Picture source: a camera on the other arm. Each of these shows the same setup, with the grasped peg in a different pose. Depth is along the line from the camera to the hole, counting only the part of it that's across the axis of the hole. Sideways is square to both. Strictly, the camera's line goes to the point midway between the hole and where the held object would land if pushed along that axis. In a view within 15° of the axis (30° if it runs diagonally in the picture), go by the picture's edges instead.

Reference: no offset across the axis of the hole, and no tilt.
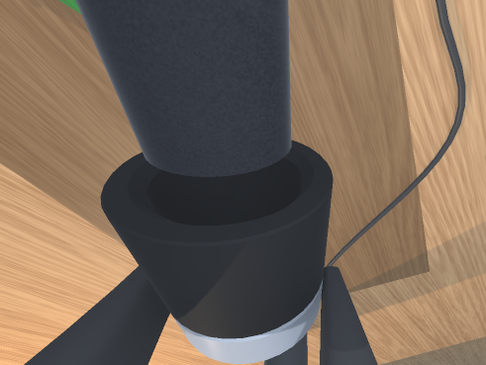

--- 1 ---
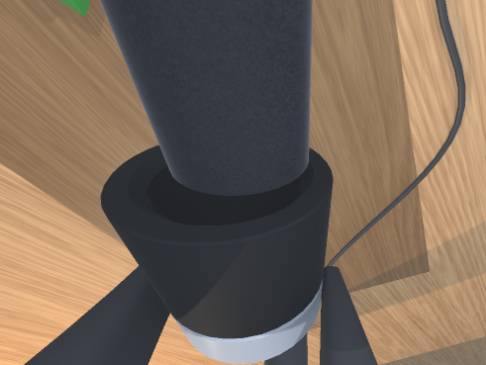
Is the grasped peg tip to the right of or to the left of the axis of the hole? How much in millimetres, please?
Right, 3.0 mm
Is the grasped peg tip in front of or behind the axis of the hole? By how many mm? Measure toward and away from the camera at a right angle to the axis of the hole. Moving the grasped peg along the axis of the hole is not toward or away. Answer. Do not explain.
In front, 1.2 mm
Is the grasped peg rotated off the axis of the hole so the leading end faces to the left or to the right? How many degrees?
Right, 1°

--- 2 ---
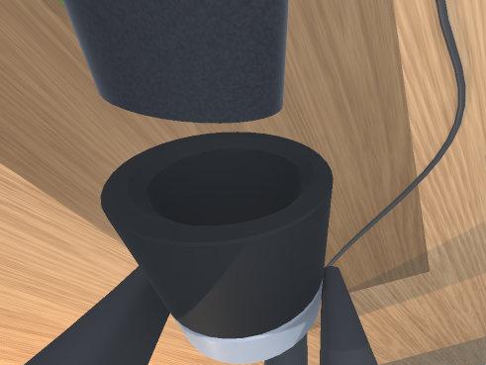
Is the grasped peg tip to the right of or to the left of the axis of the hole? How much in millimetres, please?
Left, 1.6 mm
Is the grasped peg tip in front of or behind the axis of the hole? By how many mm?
In front, 1.3 mm
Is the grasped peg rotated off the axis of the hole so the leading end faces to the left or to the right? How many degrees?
Left, 6°

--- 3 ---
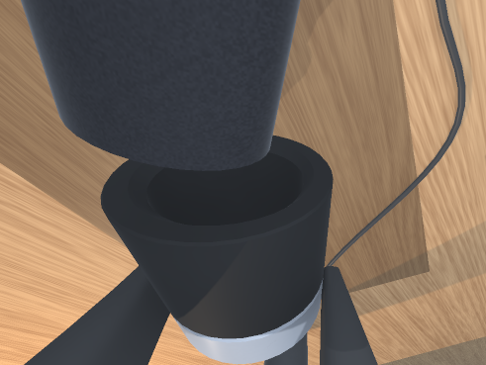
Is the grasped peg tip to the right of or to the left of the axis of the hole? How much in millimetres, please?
Left, 5.0 mm
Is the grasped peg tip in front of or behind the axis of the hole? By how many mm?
In front, 6.3 mm
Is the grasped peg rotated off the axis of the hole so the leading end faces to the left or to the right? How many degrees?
Left, 14°

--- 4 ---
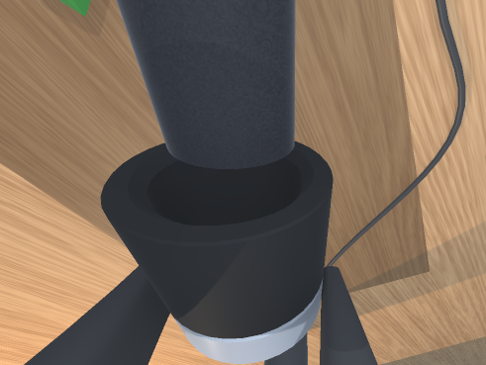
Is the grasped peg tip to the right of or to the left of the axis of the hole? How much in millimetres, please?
Right, 2.2 mm
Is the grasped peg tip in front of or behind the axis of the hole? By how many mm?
Behind, 6.3 mm
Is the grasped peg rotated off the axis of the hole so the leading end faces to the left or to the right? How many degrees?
Left, 1°

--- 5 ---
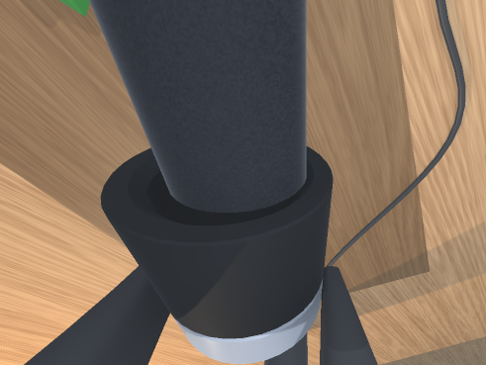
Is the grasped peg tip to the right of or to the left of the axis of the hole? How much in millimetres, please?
Right, 2.1 mm
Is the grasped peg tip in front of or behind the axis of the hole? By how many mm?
In front, 2.8 mm
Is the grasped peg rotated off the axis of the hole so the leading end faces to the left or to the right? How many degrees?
Right, 1°

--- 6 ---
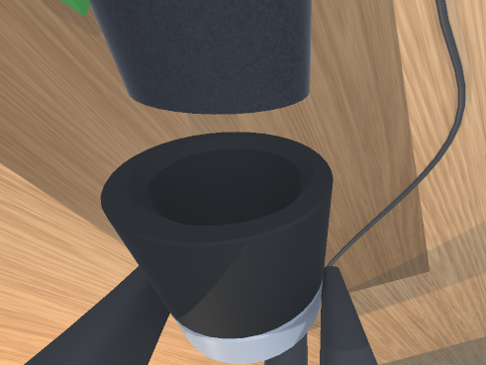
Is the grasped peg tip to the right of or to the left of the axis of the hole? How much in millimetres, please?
Right, 2.2 mm
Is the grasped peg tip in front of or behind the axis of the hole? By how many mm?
In front, 3.4 mm
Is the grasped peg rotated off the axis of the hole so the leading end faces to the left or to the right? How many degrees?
0°
